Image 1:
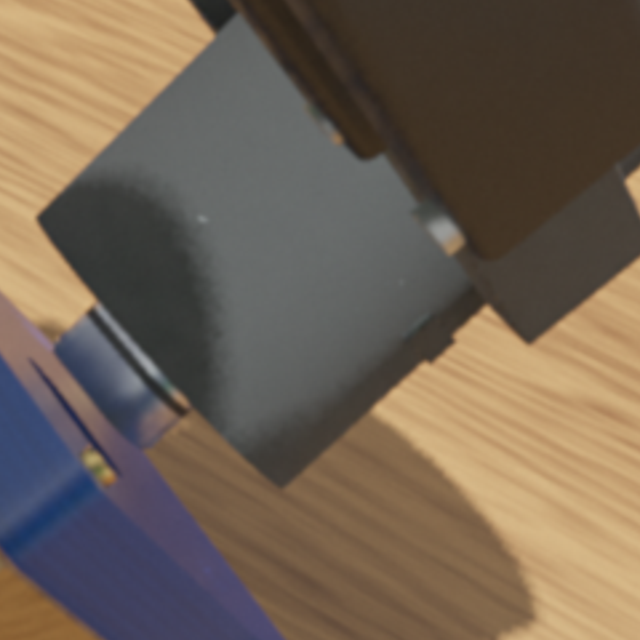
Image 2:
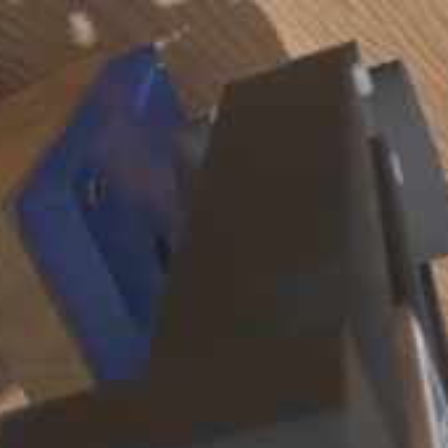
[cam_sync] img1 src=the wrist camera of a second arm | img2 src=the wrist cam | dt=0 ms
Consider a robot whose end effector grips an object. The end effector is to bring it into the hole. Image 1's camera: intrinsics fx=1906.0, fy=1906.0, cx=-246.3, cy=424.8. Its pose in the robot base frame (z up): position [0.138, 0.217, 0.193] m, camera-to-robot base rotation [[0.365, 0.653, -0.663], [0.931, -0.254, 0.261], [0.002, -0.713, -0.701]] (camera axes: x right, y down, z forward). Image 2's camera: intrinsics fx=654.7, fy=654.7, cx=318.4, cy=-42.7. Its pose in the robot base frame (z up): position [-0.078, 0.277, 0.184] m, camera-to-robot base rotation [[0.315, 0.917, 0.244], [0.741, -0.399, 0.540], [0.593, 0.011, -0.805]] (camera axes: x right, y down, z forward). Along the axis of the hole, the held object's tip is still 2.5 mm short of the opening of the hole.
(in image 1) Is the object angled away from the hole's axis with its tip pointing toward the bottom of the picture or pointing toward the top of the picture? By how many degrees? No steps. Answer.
down, 5°
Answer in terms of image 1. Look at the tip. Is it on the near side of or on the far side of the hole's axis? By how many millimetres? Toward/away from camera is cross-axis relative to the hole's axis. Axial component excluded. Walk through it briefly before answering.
Image 1: tip at (96, 398), hole at (74, 415)
Image 2: tip at (179, 224), hole at (172, 272)
Let g be the gap along the axis, d the offset away from image 1's camera, and s the offset downward in image 1
s ≈ 0.1 mm
In image 1 it looks 3.2 mm out along the axis: 1.0 g + 0.08 d = 3.2
In image 2 it looks -9.4 mm across the axis (down is positive): -0.95 d + 0.3 s = -9.4
Solving: g = 2.4 mm, d = 9.9 mm
Final answer: far side, 9.9 mm
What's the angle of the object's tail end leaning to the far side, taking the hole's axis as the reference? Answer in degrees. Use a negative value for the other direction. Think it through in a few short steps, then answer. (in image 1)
If it were straight, the object would be seen about 86° from end-on
It's seen about 82° from end-on
Its tail end leans 86 - 82 = 4° to the near side, so its tip points to the far side
Final answer: -4
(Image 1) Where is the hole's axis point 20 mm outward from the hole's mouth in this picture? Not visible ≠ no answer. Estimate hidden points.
(220, 298)
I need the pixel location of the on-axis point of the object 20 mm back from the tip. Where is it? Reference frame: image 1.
(226, 274)
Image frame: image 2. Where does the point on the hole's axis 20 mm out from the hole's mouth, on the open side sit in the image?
(256, 245)
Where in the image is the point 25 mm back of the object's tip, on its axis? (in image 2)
(278, 197)
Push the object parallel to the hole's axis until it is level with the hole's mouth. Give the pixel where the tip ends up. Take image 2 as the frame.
(169, 227)
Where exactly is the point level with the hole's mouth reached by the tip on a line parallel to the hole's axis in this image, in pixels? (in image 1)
(79, 412)
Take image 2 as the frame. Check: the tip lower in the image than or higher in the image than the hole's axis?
higher
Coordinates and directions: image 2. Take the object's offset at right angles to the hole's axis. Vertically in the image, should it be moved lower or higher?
Lower
